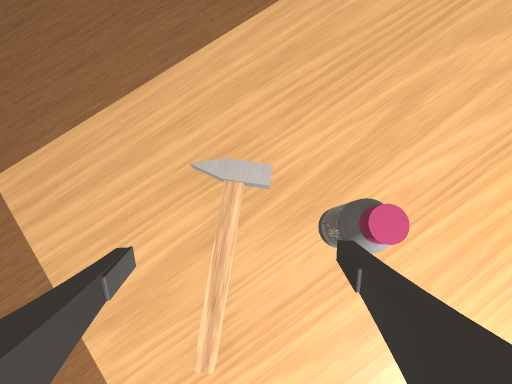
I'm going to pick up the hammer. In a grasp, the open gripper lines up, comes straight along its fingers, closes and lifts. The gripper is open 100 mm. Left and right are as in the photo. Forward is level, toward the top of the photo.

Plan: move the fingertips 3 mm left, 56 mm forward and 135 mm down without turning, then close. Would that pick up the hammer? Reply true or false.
false

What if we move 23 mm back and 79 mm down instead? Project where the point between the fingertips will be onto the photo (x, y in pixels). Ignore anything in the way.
(243, 275)

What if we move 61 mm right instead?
(359, 253)
